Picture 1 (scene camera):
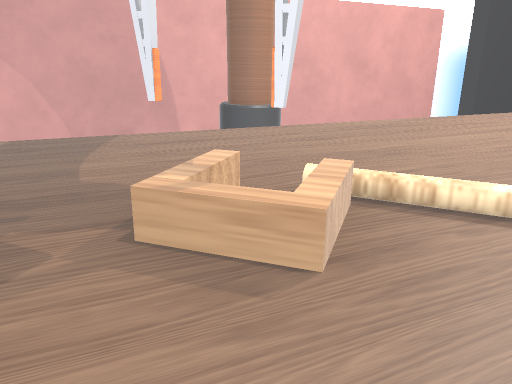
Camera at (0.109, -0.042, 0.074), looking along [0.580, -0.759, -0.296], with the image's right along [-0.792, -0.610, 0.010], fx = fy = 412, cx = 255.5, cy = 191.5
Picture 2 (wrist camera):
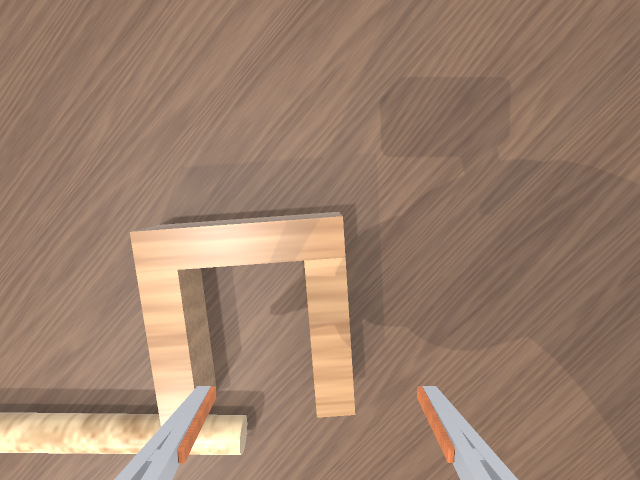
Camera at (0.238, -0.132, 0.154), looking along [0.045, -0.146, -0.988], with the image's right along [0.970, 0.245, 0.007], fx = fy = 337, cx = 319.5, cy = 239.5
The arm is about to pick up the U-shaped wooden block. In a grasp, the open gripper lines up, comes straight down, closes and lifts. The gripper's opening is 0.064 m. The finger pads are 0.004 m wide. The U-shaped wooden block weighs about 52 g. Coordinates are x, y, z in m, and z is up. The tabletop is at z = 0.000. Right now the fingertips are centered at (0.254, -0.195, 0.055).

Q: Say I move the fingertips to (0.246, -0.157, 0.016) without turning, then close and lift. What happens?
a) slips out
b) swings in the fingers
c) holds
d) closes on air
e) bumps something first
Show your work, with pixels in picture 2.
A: Open fingertips: (242, 251) and (396, 251)
Their height above the table: 0.016 m
Way in: a finger hits the U-shaped wooden block at (234, 250).
Answer: e
